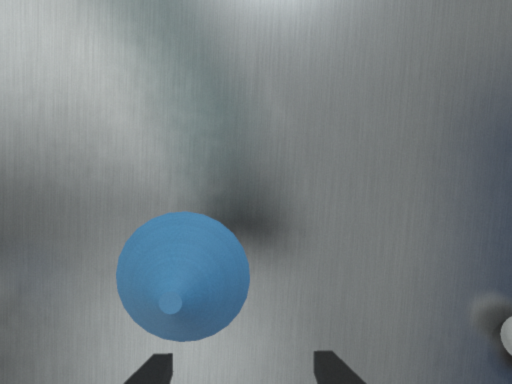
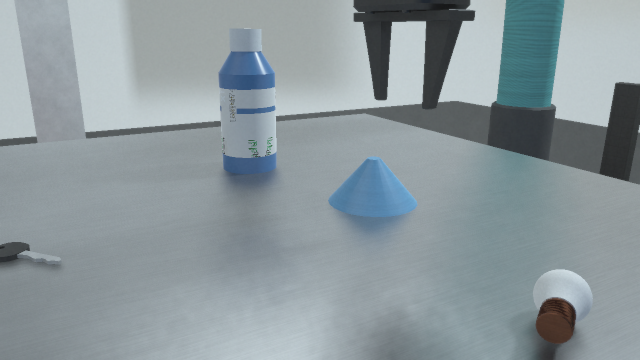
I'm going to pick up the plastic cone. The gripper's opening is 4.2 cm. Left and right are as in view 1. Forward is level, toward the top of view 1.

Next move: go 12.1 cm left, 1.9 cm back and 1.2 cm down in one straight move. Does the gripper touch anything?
Yes.
